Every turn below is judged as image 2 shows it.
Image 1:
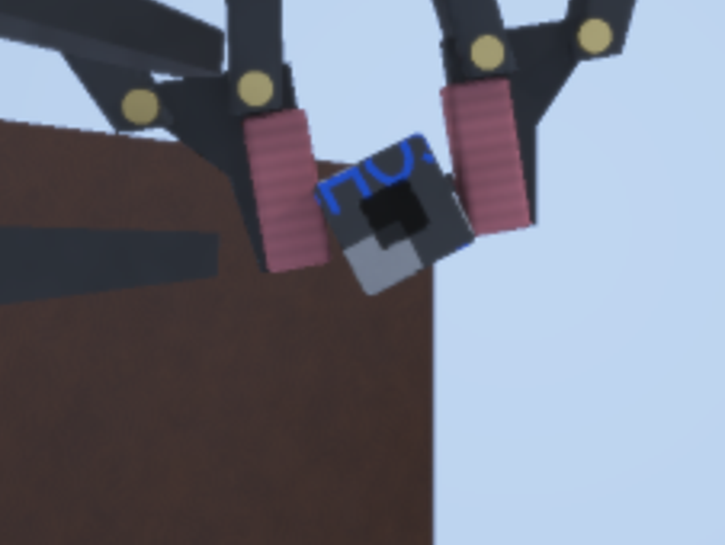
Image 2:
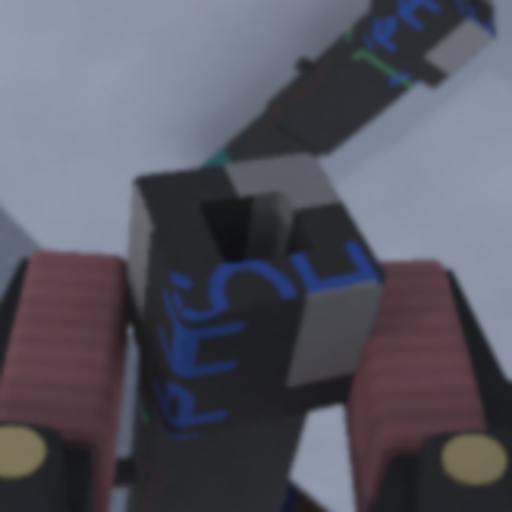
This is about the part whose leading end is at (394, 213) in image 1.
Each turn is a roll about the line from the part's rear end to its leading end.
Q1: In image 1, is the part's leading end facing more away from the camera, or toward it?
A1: toward

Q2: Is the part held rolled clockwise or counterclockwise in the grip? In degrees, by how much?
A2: 17.6° counterclockwise

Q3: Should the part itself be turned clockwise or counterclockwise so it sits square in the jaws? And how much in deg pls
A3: 17.6° clockwise
